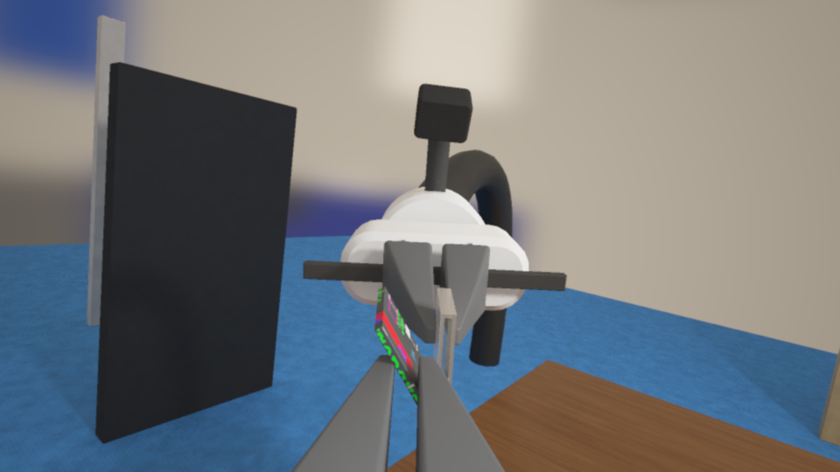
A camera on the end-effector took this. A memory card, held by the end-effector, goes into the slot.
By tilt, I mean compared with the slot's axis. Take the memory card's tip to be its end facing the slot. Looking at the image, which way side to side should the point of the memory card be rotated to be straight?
Right
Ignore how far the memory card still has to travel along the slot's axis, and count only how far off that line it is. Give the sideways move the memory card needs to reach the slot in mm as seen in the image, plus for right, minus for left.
+14.0 mm
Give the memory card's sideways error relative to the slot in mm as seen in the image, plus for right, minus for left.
-14.0 mm
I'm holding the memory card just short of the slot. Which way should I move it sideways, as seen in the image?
Right.
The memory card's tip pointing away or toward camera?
away
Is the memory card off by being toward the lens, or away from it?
Toward the lens, 12.3 mm.
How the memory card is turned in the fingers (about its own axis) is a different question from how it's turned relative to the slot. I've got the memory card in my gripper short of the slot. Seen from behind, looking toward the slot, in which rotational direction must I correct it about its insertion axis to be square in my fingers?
Clockwise
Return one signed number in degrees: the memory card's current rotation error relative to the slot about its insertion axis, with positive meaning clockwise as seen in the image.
-30
